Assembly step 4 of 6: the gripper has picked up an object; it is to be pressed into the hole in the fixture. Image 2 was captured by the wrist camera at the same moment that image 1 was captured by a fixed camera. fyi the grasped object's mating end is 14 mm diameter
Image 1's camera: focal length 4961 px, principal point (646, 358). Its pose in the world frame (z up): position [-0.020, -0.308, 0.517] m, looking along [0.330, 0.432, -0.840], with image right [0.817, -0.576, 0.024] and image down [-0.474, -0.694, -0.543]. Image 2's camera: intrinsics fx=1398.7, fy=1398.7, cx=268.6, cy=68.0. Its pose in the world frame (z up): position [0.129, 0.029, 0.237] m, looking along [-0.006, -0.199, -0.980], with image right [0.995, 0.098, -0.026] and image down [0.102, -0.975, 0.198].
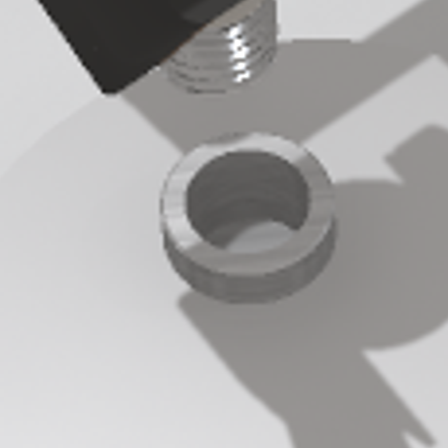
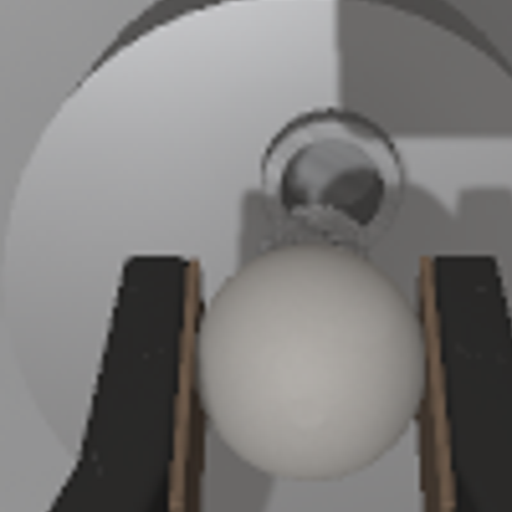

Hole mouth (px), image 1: (247, 201)
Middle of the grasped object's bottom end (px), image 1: (216, 50)
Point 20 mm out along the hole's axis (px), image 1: (239, 98)
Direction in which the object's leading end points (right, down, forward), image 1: [-0.01, 0.52, 0.85]
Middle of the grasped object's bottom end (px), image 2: (315, 260)
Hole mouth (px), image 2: (331, 189)
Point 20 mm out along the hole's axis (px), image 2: (334, 234)
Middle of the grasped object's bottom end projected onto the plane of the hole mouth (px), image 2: (314, 186)
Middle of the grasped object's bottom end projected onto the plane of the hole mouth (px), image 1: (229, 210)

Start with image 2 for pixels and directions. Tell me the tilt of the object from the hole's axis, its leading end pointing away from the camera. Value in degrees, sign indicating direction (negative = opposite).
-1

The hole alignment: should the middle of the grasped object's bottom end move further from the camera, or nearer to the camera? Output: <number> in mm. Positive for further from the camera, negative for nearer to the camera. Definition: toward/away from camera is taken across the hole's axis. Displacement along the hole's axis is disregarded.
+0.4
